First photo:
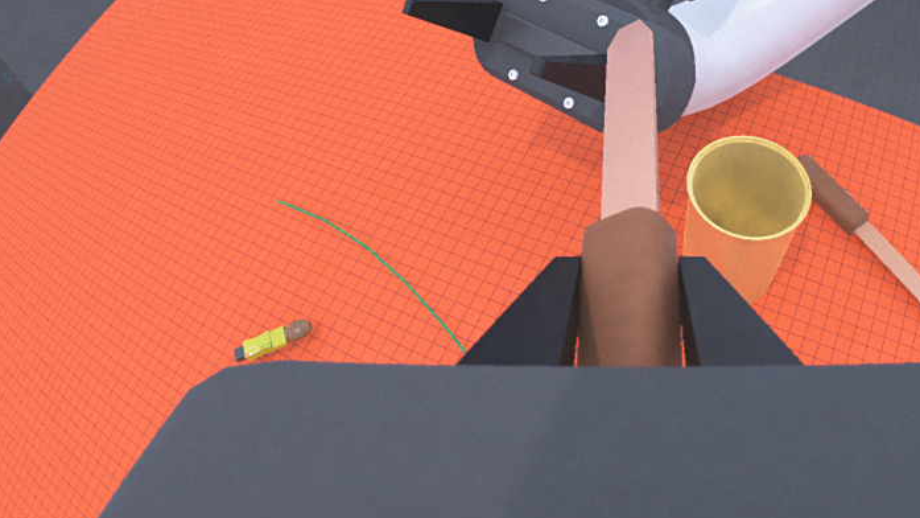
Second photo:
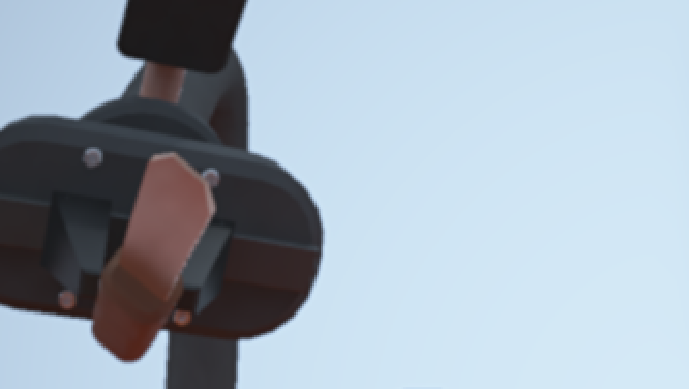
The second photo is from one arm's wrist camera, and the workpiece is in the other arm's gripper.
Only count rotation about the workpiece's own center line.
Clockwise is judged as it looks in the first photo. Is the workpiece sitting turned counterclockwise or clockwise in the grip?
counterclockwise
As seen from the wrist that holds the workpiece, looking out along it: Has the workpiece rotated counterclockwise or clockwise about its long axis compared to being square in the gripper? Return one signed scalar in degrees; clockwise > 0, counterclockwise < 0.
-30.9
